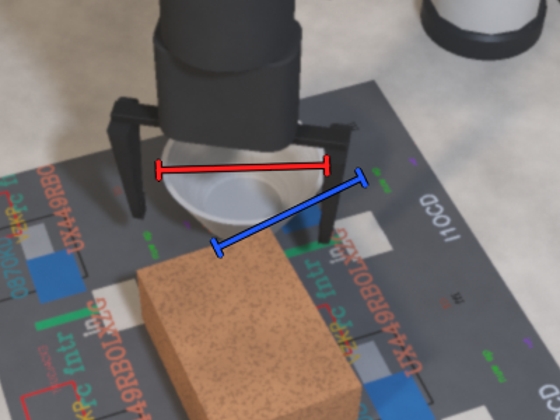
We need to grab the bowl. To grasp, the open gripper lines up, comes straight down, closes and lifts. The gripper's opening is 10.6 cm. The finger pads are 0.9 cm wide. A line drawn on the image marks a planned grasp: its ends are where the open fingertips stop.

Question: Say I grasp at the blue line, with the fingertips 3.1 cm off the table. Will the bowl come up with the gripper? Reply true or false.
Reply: false
